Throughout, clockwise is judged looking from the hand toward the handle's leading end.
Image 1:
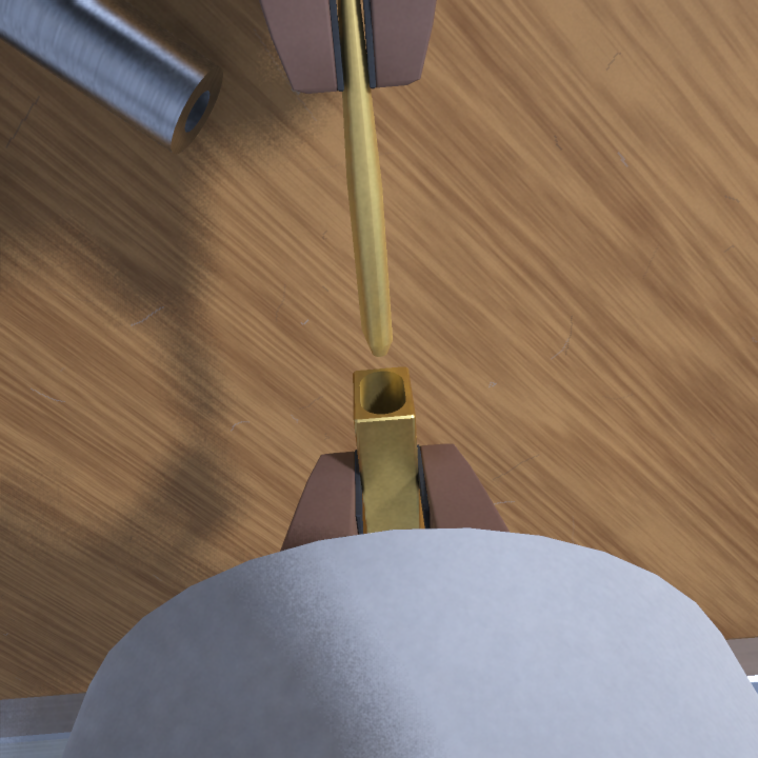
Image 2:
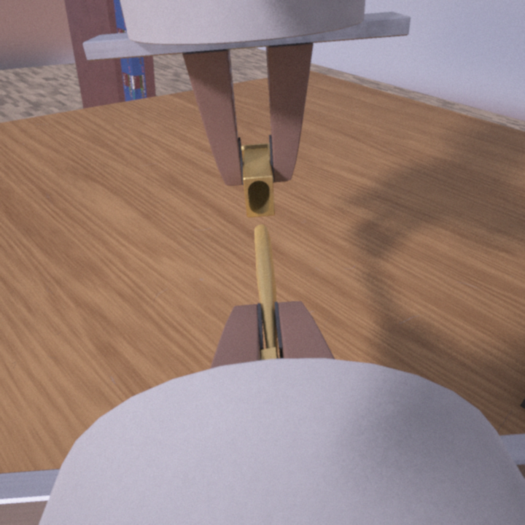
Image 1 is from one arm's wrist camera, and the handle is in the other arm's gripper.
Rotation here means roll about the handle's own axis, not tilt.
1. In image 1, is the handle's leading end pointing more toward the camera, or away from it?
away
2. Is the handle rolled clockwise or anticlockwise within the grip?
anticlockwise
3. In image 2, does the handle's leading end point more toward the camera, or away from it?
away
